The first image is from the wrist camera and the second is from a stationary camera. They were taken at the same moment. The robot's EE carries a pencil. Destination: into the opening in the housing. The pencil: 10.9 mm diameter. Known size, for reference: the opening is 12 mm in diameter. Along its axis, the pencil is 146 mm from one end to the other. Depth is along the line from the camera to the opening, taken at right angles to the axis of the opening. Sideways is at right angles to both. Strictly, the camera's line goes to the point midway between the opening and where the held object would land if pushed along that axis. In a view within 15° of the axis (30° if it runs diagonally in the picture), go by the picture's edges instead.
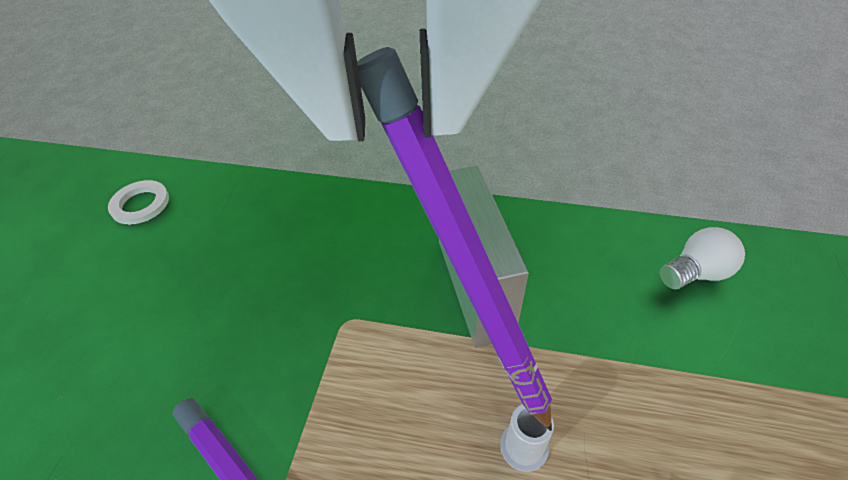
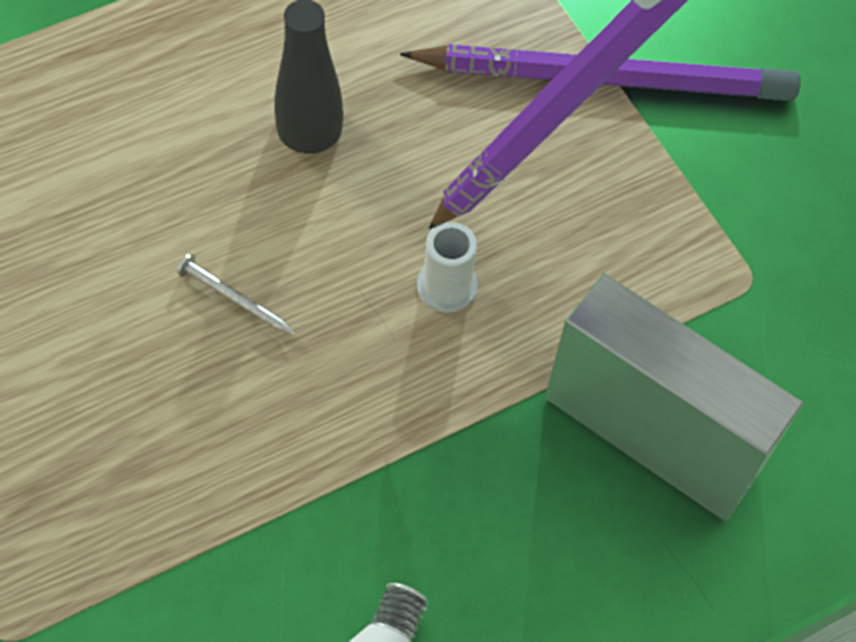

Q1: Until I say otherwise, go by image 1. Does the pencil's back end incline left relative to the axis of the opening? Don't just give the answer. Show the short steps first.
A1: Bottom at [550, 429]
50 mm back along its center line: [507, 339]
If it were straight, that would be at [576, 368]
The difference has a component of 75.8 px left
At about 3.37 px/mm, that's 75.8 / 3.37 = 22.5 mm
Its back end leans asin(22.5 / 50) = 27° that way, so its bottom points right
Final answer: Yes
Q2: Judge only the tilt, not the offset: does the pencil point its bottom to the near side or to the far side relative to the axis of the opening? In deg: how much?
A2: 3° to the near side
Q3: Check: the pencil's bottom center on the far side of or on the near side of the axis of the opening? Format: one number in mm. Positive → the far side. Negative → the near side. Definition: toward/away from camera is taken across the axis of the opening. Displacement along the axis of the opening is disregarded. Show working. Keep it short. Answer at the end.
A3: Image 1: bottom at [550, 429], opening at [532, 422]
Image 2: bottom at [429, 228], opening at [451, 243]
Let g be the gap along the axis, d the offset away from image 1's camera, and s the offset to the right in image 1
s ≈ 7.0 mm
In image 1 it looks 0.1 mm out along the axis: 0.38 g + 0.92 d - 0.04 s = 0.1
In image 2 it looks 4.1 mm out along the axis: 0.51 g - 0.82 d - 0.26 s = 4.1
Solving: g = 7.4 mm, d = -2.6 mm
Final answer: -2.6
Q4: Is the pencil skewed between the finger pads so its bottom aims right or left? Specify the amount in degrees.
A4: 21° right
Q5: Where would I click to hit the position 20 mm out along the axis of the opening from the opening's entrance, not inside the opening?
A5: [539, 401]
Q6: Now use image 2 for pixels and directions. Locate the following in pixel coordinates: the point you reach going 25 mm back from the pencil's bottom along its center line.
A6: [469, 188]
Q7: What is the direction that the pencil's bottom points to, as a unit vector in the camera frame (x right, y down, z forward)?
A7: [-0.49, 0.44, 0.75]
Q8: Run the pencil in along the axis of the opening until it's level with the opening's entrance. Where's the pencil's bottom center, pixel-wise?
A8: [428, 239]
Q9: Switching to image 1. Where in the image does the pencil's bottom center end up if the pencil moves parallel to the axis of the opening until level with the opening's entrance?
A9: [547, 436]
